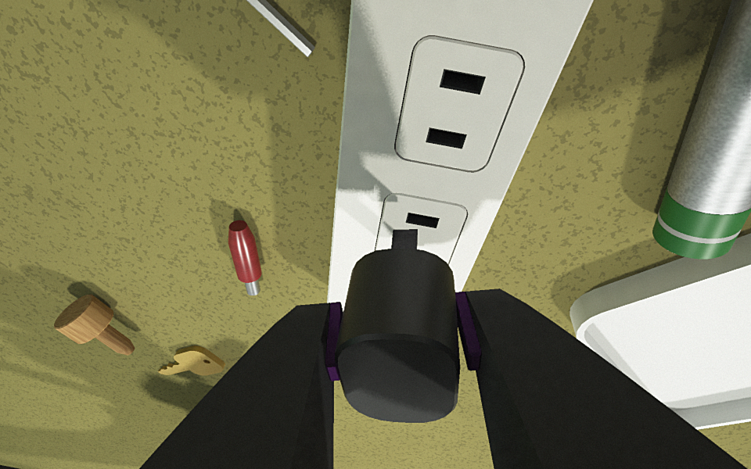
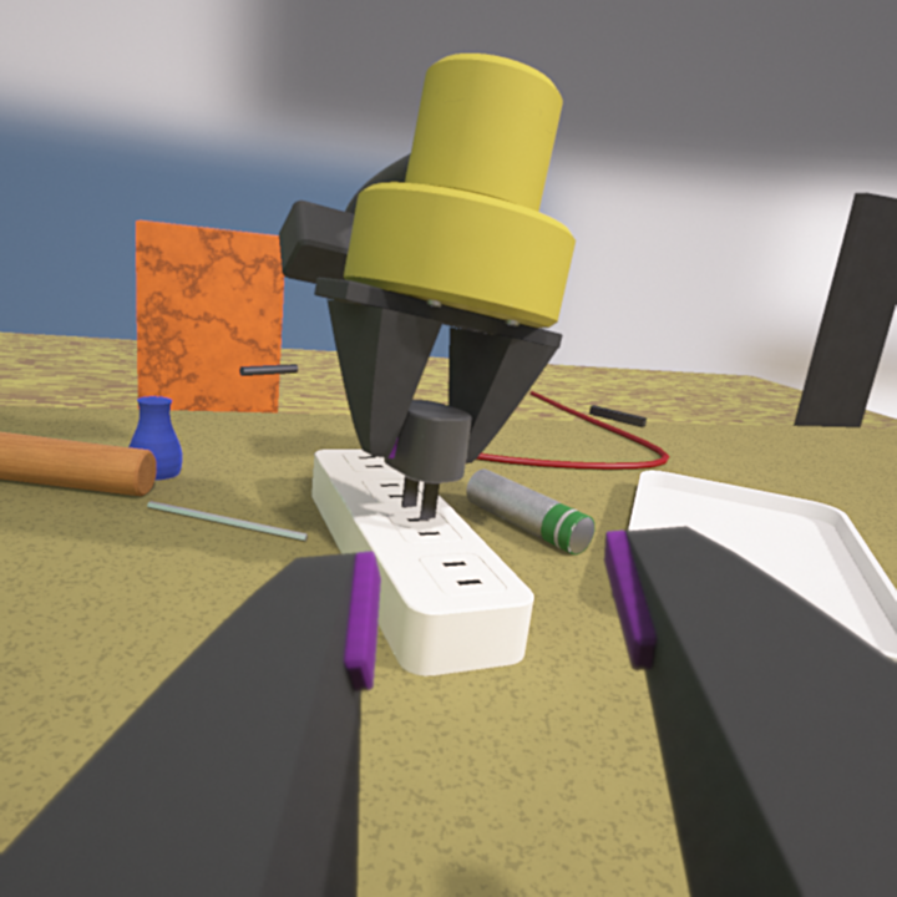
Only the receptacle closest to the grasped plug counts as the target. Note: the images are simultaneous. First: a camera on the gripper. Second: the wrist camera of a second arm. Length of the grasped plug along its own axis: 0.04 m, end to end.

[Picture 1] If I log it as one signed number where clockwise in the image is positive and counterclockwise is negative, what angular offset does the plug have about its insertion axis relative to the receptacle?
-13°

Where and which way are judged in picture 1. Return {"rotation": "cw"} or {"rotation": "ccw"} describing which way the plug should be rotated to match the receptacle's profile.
{"rotation": "cw"}

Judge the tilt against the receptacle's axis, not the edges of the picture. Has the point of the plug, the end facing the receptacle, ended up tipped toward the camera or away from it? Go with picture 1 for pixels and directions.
Away from it

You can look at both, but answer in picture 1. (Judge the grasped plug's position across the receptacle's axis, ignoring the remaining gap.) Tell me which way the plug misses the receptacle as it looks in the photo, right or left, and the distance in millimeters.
Left, 2.7 millimeters

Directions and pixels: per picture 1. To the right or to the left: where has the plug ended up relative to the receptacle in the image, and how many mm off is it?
To the left, 2.7 mm

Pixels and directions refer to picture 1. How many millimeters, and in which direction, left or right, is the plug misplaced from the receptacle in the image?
2.7 mm, left
